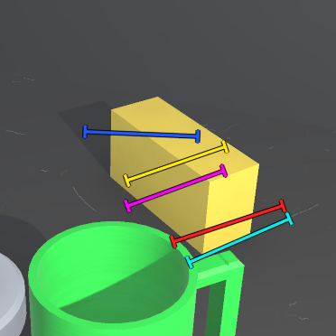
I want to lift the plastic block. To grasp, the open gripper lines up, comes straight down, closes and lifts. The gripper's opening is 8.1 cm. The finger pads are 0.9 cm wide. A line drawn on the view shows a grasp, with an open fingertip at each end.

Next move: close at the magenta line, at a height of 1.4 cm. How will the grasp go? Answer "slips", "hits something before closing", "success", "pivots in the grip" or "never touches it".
success
